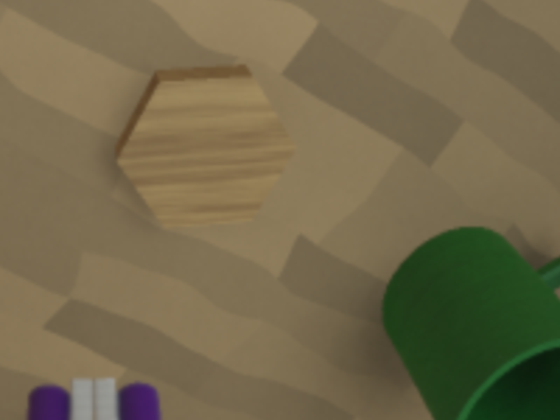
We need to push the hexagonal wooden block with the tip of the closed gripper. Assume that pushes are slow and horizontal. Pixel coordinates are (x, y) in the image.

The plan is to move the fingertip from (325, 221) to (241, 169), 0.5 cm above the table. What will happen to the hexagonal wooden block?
It slides along with almost no turn.
